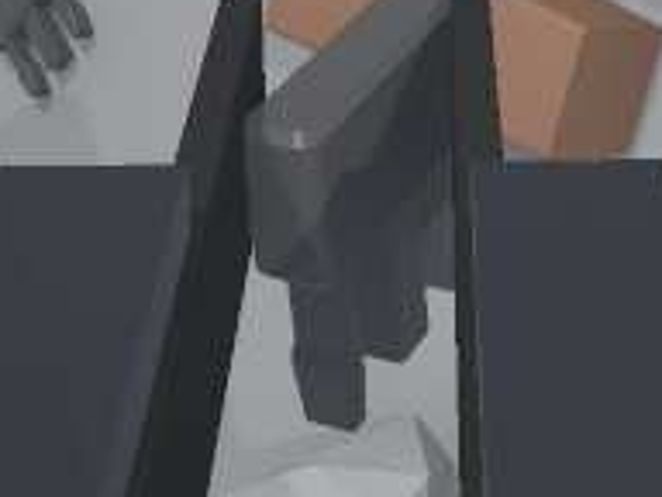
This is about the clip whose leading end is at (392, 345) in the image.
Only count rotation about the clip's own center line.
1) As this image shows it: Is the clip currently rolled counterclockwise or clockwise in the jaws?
clockwise
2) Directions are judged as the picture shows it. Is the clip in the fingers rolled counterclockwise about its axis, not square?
no
